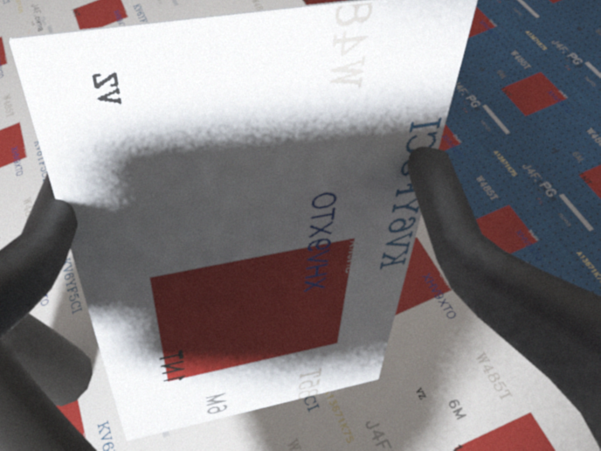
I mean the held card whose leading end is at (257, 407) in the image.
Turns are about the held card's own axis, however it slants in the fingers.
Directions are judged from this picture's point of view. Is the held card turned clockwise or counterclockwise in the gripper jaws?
counterclockwise
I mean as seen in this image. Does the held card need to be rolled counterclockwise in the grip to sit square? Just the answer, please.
no
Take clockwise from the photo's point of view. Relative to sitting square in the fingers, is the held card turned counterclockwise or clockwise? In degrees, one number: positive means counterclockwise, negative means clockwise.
15
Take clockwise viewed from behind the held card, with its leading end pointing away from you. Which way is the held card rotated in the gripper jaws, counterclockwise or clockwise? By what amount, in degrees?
counterclockwise, 15°
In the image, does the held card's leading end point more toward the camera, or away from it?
away
